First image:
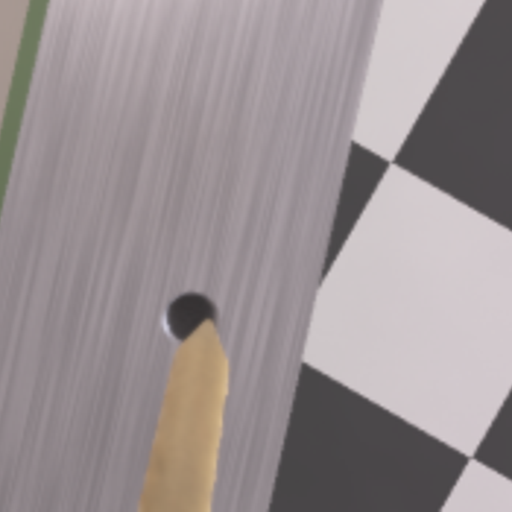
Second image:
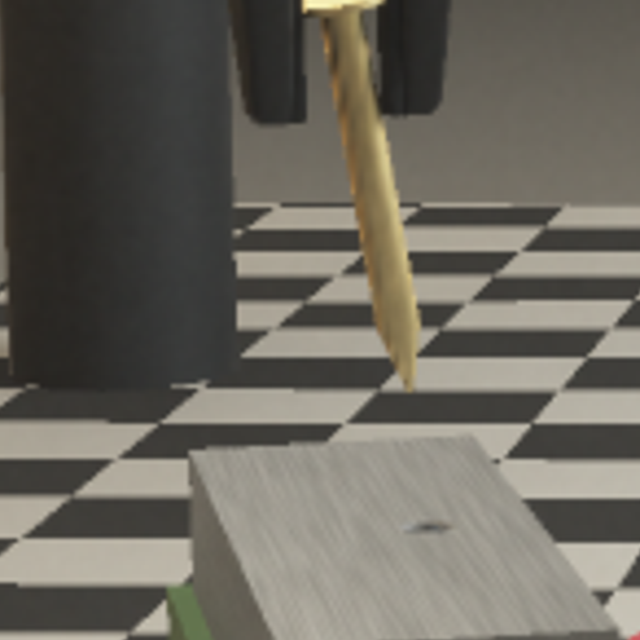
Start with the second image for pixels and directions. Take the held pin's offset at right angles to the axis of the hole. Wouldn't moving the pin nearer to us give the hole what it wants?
Yes
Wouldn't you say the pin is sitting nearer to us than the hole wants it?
No
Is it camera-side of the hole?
No.
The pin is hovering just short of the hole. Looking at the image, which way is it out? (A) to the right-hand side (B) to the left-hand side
B
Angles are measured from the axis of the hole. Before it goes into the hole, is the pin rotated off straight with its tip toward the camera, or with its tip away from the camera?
It's rotated with its tip away from the camera.
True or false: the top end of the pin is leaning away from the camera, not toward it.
False
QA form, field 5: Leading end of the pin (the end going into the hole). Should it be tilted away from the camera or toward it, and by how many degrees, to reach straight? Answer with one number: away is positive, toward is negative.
-5°
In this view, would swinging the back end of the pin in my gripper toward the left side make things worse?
Yes
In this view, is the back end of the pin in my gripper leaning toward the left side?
Yes
